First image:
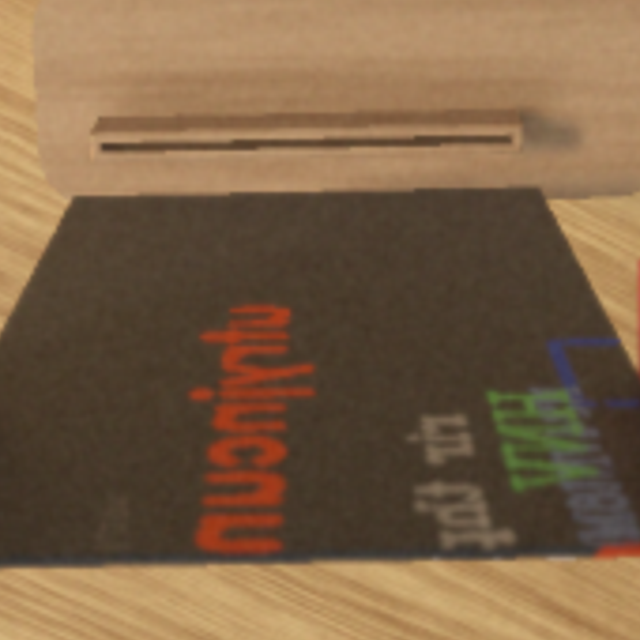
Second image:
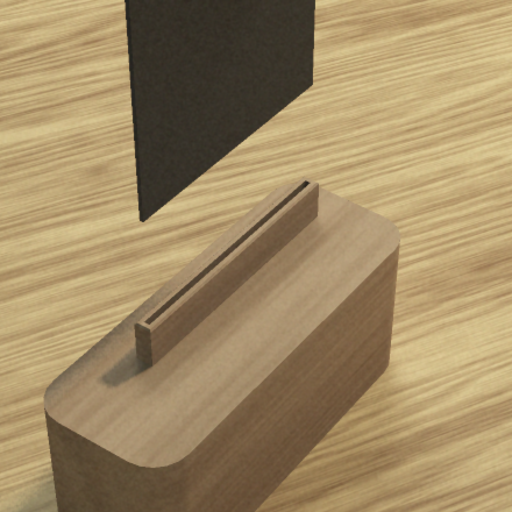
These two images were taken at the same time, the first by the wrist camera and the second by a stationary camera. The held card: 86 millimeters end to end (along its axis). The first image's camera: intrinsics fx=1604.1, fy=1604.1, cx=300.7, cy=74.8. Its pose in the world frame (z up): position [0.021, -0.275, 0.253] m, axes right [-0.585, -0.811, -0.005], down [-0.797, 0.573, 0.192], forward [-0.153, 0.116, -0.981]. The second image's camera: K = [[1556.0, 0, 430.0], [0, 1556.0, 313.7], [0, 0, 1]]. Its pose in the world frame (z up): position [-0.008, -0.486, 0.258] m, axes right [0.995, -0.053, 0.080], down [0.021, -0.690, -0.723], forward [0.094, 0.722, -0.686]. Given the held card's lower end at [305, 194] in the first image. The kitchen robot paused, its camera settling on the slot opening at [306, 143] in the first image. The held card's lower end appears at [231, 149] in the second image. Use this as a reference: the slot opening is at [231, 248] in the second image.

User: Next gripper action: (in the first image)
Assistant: It's lined up and straight, so push it straight in.
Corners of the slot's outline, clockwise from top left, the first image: [107, 142], [506, 134], [506, 144], [107, 152]
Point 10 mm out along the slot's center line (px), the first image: [306, 162]
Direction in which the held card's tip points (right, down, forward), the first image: [0.00, -0.20, 0.98]
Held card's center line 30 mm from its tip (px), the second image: [229, 16]
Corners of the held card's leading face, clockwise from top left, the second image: [144, 217], [305, 87], [308, 88], [148, 219]
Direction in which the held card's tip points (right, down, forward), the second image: [-0.08, 0.72, 0.68]
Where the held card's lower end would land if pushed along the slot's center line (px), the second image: [232, 248]
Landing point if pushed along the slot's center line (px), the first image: [306, 143]
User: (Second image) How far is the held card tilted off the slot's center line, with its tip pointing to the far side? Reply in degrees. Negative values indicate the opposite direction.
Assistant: 0
